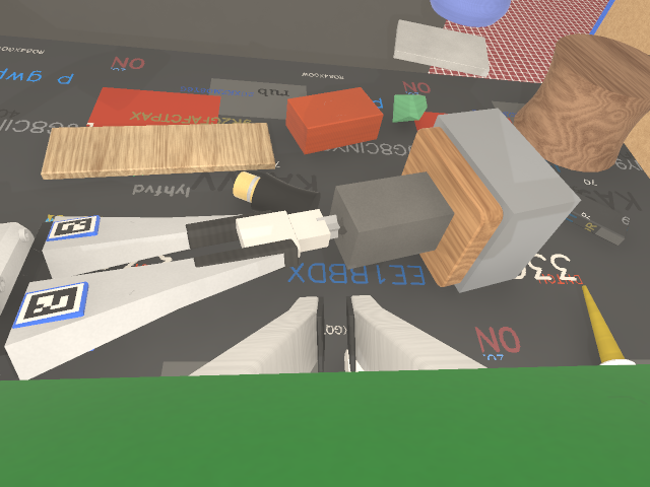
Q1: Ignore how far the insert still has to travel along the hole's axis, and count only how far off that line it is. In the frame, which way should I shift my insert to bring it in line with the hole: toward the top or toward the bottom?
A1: bottom

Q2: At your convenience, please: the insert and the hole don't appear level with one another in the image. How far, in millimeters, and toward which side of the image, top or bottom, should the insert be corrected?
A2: Toward the bottom, 2 mm
